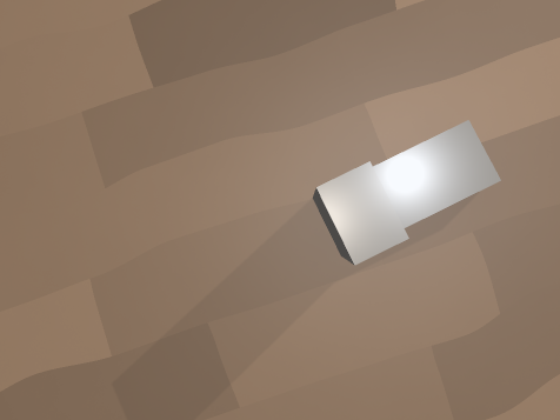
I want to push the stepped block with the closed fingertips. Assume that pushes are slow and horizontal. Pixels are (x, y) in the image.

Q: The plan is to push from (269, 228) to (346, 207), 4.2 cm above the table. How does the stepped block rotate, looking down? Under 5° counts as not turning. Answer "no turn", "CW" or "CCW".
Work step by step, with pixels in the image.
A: In the image, it goes mostly right.
The center of mass is at (384, 199). Projected to the push's height, it's at (396, 195).
The push's line passes through the center of mass.
Pushing right, through the center of mass, slides it with almost no turn.
Answer: no turn
